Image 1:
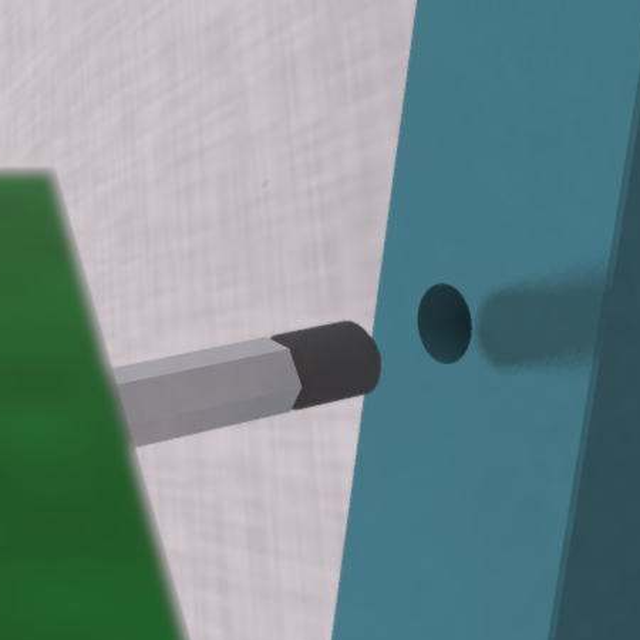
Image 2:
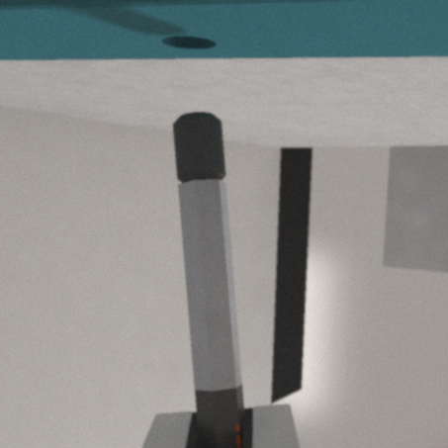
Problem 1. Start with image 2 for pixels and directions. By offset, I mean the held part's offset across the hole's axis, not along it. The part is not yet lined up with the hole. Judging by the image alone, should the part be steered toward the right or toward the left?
Toward the left
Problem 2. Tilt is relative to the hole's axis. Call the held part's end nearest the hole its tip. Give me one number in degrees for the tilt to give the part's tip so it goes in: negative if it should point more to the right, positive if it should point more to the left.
-6°
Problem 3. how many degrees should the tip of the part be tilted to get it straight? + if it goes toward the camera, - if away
+9°
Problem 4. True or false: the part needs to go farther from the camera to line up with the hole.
True
